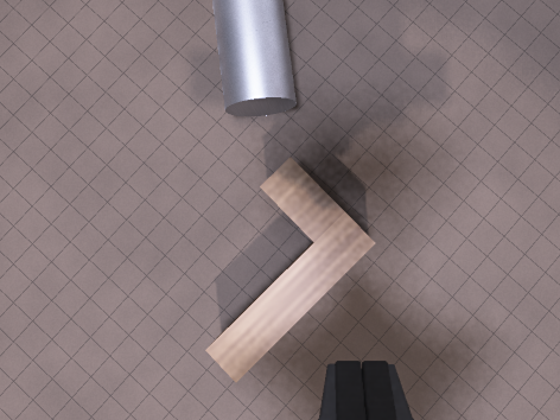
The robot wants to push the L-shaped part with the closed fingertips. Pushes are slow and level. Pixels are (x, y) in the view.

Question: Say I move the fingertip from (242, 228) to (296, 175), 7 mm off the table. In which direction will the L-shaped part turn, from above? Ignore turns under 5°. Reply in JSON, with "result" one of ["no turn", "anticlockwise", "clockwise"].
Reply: {"result": "clockwise"}
